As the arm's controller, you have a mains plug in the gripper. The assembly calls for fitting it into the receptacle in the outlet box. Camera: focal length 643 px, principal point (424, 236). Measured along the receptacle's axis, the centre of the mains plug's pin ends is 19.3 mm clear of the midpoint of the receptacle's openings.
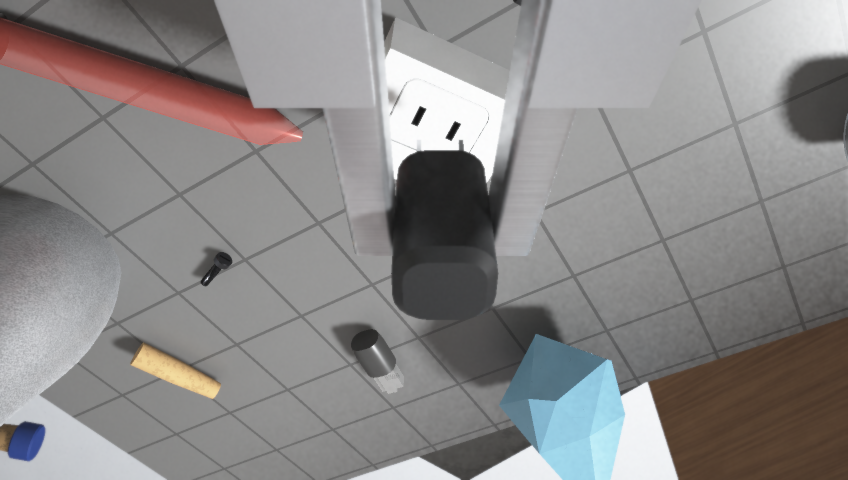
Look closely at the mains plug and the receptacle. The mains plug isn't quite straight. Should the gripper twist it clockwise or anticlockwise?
clockwise

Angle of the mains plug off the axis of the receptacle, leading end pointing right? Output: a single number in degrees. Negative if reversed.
-1

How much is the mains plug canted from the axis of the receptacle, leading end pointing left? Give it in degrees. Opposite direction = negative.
1

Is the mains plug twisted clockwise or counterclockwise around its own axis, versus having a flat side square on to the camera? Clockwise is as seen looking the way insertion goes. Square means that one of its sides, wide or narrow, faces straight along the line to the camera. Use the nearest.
Clockwise

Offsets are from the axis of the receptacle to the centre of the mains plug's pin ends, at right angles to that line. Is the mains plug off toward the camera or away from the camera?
toward the camera

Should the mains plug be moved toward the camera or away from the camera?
away from the camera

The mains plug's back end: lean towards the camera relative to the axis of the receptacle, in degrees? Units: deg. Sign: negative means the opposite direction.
-1

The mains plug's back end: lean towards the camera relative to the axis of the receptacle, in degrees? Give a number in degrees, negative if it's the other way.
-1
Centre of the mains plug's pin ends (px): (439, 147)
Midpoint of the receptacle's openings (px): (436, 123)
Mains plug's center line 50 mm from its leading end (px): (443, 255)
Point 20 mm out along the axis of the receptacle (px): (435, 155)
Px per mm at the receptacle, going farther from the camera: 2.7
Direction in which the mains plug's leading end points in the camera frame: [0.00, -0.64, 0.77]
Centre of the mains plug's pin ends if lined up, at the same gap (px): (435, 154)
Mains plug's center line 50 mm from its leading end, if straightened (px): (439, 251)
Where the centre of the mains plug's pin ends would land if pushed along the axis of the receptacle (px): (439, 117)
